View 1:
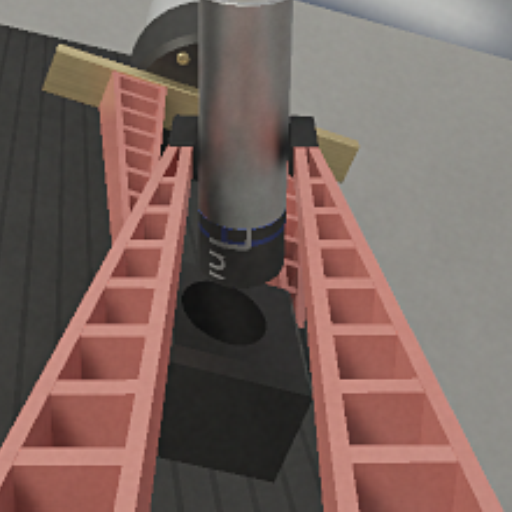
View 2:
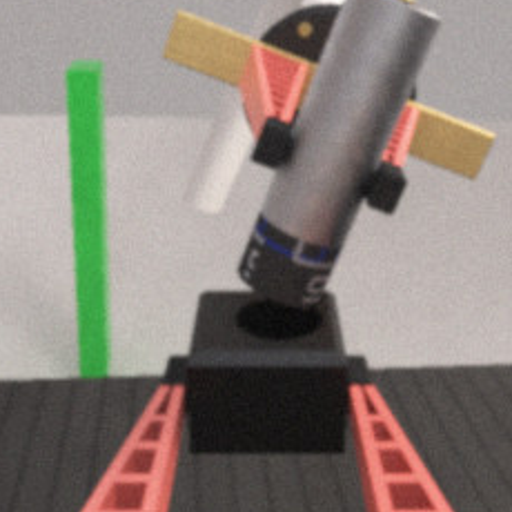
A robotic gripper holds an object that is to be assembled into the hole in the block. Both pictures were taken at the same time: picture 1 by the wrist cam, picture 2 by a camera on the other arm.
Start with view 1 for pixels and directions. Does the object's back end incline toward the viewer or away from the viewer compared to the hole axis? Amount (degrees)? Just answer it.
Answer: Toward, 9°

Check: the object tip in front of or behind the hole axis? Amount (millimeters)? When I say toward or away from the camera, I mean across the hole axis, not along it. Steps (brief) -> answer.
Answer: View 1: tip at (241, 260), hole at (224, 311)
View 2: tip at (277, 285), hole at (279, 317)
Let g be the gap along the axis, d the offset away from view 1's camera, and s the offset to the right in view 1
s ≈ -1.1 mm
In view 1 it looks 11.9 mm out along the axis: 0.83 g + 0.55 d = 11.9
In view 2 it looks 7.7 mm out along the axis: 0.88 g - 0.45 d + 0.14 s = 7.7
Solving: g = 11.3 mm, d = 4.6 mm
=> Behind, 4.6 mm

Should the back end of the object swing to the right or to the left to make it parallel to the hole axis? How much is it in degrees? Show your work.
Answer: Tip at (241, 260)
50 mm back along its center line: (244, 72)
If it were straight, that would be at (319, 79)
The difference has a component of 70.4 px to the left
At about 4.33 px/mm, that's 70.4 / 4.33 = 16.3 mm
Its back end leans asin(16.3 / 50) = 19° that way, so its tip points to the right
=> Right, 19°
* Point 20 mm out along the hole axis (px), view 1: (255, 241)
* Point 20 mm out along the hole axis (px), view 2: (279, 243)
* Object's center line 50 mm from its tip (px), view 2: (360, 88)
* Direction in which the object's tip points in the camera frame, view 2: [-0.36, 0.89, 0.28]
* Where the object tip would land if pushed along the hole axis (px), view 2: (277, 327)
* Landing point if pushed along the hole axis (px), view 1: (224, 299)

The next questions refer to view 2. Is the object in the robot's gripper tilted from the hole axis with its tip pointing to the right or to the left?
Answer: Left

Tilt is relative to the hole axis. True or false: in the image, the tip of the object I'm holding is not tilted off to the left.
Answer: False

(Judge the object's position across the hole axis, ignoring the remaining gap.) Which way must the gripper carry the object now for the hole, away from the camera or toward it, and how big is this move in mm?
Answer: Away from the camera, 4.7 mm.

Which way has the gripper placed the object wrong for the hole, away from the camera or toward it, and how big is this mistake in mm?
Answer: Toward the camera, 4.7 mm.
